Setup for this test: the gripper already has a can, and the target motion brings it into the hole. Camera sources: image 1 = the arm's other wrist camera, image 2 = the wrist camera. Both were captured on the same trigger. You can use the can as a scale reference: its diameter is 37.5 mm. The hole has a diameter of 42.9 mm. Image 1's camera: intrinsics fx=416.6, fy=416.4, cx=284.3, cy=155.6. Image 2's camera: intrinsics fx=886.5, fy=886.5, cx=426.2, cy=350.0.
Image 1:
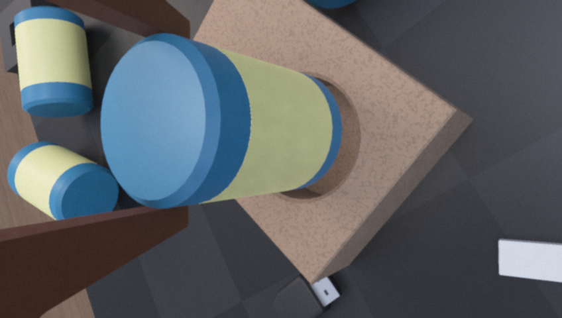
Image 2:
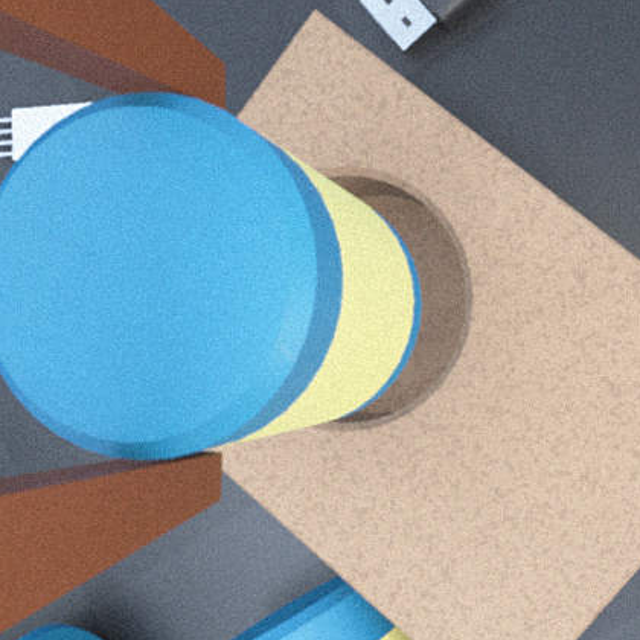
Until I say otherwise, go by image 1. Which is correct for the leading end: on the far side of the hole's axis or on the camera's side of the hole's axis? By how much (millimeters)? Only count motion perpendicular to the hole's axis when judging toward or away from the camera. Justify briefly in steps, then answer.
Image 1: leading end at (292, 131), hole at (298, 137)
Image 2: leading end at (311, 306), hole at (341, 299)
Let g be the gap along the axis, d the offset away from image 1's camera, and s the offset downward in image 1
s ≈ -1.9 mm
In image 1 it looks 2.2 mm out along the axis: 0.51 g + 0.86 d + 0.01 s = 2.2
In image 2 it looks 4.7 mm out along the axis: 0.3 g - 0.95 d + 0.05 s = 4.7
Solving: g = 8.4 mm, d = -2.4 mm
Final answer: Camera's side, 2.4 mm
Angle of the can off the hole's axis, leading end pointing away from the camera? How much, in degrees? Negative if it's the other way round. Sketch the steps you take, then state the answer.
Leading end at (292, 131)
50 mm back along its center line: (174, 122)
If it were straight, that would be at (176, 118)
The difference has a component of 2.2 px away from the camera
At about 3.12 px/mm, that's 2.2 / 3.12 = 0.7 mm
Its back end leans asin(0.7 / 50) = 1° that way, so its leading end points towards the camera
Final answer: -1
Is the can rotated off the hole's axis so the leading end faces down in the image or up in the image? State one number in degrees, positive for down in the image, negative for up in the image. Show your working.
Leading end at (292, 131)
50 mm back along its center line: (174, 122)
If it were straight, that would be at (176, 118)
The difference has a component of 4.6 px down in the image
At about 4.45 px/mm, that's 4.6 / 4.45 = 1.0 mm
Its back end leans asin(1.0 / 50) = 1° that way, so its leading end points up in the image
Final answer: -1
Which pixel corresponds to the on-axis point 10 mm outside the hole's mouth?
(283, 136)
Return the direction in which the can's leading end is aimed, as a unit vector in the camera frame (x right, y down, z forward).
[0.55, -0.01, 0.84]
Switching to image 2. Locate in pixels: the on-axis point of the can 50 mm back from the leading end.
(164, 280)
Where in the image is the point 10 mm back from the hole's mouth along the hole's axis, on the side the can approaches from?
(323, 296)
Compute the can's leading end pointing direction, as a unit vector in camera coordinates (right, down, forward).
[0.19, 0.01, 0.98]
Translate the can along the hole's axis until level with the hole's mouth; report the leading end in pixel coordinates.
(327, 308)
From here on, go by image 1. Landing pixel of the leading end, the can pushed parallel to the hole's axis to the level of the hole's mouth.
(305, 132)
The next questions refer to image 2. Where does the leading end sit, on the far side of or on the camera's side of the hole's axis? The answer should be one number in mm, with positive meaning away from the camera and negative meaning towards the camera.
+2.3
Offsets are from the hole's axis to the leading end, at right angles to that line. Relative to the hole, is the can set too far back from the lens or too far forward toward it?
Too far back from the lens, 2.3 mm.
